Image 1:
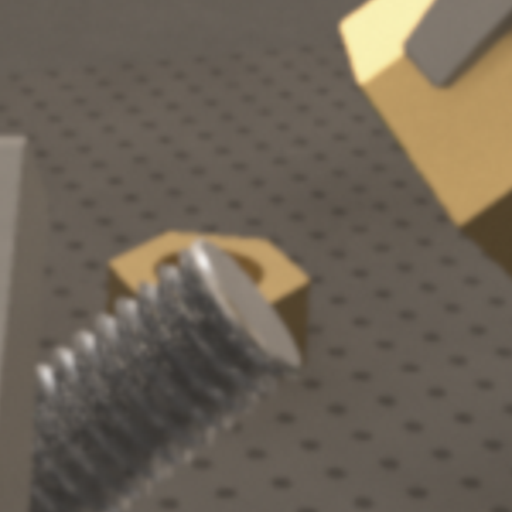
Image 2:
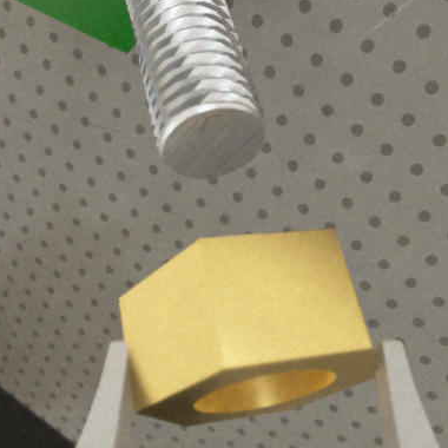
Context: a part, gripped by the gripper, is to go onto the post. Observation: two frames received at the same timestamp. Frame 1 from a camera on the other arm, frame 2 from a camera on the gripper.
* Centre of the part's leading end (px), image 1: (430,156)
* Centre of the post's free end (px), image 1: (251,302)
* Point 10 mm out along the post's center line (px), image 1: (317,249)
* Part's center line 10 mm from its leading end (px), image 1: (500,105)
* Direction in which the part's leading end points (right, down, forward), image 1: [-0.80, 0.59, 0.12]
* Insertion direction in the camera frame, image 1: [-0.77, 0.63, 0.07]
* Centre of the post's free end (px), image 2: (214,145)
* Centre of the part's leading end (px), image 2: (240,284)
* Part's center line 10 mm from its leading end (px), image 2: (254,346)
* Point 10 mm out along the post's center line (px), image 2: (226,191)
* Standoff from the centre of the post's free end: 27.1 mm
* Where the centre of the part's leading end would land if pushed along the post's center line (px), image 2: (204,149)
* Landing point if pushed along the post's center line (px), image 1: (247,302)
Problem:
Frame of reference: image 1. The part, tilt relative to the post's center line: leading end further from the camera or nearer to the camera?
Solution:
Further
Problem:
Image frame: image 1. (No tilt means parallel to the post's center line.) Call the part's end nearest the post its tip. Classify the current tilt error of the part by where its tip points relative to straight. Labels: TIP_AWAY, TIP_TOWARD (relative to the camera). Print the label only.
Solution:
TIP_AWAY
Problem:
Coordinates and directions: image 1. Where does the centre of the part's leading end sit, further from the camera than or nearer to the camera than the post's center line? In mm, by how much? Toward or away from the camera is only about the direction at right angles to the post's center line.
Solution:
1.7 mm nearer
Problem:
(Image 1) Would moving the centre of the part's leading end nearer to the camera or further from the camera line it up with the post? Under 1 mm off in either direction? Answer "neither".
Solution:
Further
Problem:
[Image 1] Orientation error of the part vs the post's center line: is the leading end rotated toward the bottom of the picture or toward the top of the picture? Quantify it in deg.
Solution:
2.7° up
